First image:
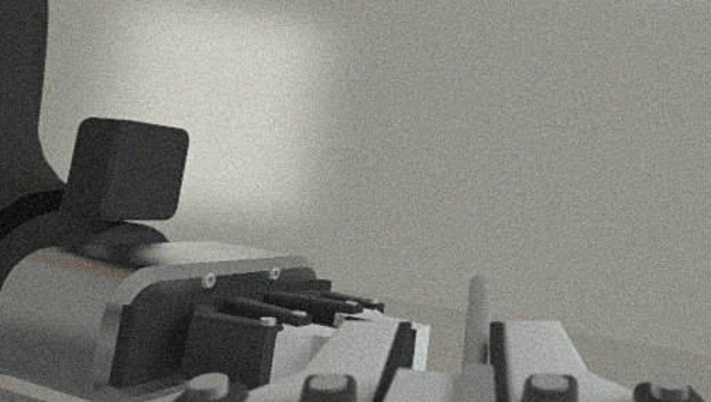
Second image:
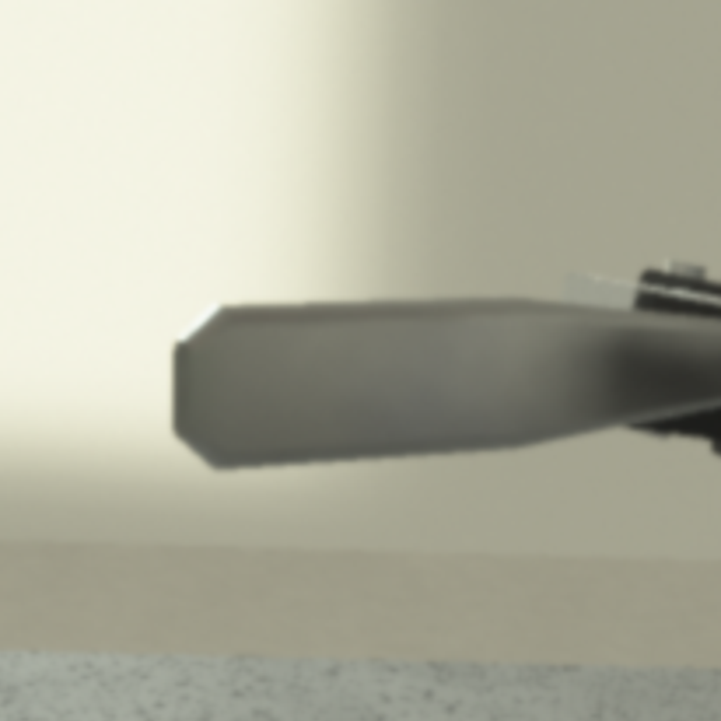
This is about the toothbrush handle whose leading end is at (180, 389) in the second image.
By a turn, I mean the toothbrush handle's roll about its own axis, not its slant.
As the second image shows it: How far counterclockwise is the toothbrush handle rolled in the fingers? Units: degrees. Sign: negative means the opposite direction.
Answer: 5
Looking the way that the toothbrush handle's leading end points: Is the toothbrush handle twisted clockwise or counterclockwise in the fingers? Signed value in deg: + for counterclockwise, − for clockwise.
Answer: -5
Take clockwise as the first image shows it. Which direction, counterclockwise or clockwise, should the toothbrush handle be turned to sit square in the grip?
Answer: Counterclockwise
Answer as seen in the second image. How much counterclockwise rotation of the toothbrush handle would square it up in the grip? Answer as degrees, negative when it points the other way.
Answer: -5
